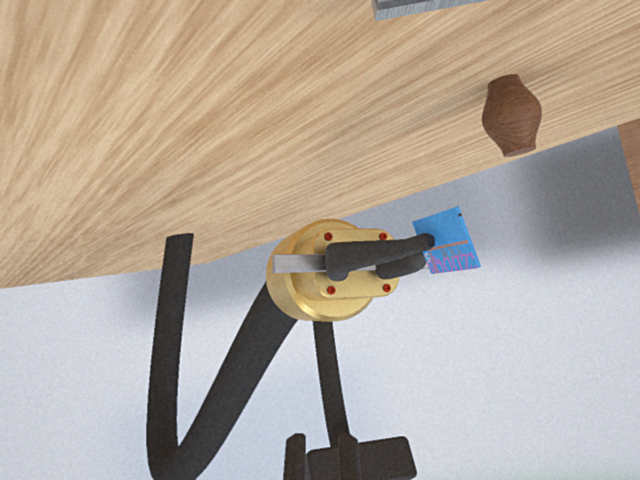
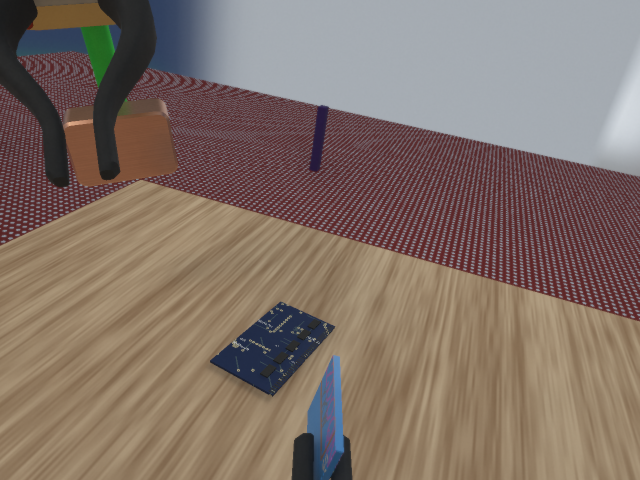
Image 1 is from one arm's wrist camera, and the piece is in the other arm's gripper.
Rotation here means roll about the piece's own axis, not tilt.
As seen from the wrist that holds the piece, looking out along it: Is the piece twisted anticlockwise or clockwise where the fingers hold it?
Clockwise
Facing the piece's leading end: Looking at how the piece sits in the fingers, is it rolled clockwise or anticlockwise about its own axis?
Anticlockwise
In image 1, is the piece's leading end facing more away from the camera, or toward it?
Toward
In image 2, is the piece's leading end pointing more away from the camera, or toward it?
Away
